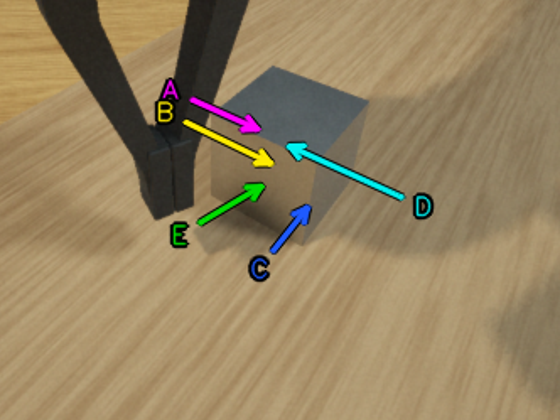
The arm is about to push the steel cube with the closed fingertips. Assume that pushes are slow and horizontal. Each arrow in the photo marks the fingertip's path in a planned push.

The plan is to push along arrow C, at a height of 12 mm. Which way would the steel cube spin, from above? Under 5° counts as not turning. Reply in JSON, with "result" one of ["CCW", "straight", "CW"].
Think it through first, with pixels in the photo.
The push goes from [273, 250] to [307, 207].
In the photo, it goes mostly up.
The center of mass is at [286, 150]. Projected to the push's height, it's at [284, 165].
The push's line passes right of the center of mass.
Pushing up, right of the center of mass, turns it counterclockwise.
Answer: {"result": "CCW"}
